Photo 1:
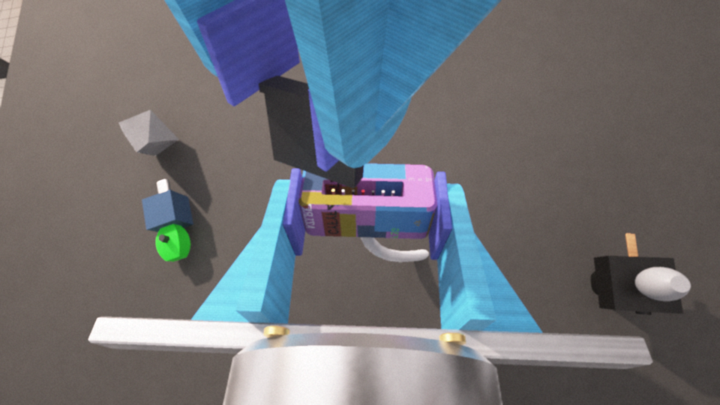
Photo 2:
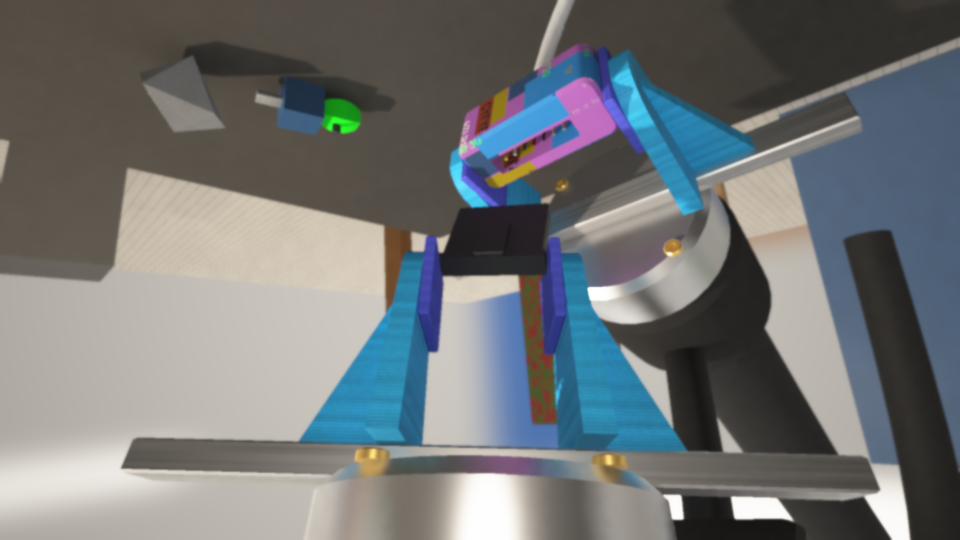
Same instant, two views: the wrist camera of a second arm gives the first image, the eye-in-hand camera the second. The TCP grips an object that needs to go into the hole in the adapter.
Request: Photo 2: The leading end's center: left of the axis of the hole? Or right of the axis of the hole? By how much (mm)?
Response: left, 6.3 mm
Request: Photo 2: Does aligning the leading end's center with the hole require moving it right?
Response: yes
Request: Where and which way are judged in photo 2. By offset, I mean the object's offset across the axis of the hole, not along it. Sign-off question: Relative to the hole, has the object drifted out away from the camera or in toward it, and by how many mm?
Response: Out away from the camera, 11.0 mm
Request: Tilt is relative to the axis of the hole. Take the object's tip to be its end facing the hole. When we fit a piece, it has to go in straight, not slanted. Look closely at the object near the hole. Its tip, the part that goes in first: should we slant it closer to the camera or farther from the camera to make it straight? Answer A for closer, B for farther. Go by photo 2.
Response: A
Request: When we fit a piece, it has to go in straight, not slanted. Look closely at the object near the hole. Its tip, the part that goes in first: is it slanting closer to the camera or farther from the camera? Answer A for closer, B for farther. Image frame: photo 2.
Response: B
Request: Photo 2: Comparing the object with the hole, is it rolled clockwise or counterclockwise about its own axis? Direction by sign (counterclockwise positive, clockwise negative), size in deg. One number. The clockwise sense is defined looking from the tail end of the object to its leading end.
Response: -25
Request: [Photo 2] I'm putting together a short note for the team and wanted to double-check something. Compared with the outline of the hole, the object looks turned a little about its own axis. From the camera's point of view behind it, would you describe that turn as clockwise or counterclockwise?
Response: Clockwise
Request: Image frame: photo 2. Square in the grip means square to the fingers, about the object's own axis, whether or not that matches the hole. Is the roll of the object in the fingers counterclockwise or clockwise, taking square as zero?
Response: counterclockwise
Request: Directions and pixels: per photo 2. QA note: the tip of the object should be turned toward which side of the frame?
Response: Left
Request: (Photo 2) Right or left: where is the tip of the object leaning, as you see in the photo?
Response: right
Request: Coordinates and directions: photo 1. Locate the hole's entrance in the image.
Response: (363, 187)
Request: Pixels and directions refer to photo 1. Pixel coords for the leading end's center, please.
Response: (317, 168)
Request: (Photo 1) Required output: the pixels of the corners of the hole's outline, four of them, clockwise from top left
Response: (323, 179), (404, 181), (404, 196), (321, 194)
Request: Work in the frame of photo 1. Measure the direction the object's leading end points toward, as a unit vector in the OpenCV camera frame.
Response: [-0.04, 0.75, 0.66]
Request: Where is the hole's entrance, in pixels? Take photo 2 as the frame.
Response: (533, 148)
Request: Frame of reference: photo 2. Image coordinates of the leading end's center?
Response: (504, 213)
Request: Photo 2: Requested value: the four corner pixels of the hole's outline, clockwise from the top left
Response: (490, 161), (569, 118), (581, 135), (502, 174)
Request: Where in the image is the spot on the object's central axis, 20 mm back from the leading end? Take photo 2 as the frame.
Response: (491, 264)
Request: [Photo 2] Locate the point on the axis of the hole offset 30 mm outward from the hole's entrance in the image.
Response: (529, 236)
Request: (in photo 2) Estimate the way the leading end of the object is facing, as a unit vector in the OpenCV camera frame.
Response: [0.20, -0.66, 0.72]
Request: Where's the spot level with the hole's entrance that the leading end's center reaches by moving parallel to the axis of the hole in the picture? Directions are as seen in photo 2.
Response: (508, 178)
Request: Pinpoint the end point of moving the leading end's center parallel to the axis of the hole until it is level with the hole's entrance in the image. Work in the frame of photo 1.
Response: (322, 200)
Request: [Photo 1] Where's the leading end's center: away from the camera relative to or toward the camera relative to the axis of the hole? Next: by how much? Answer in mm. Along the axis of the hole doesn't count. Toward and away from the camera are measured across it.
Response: toward, 3.5 mm
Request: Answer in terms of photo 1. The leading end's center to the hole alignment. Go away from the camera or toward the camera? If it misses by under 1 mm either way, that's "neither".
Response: away
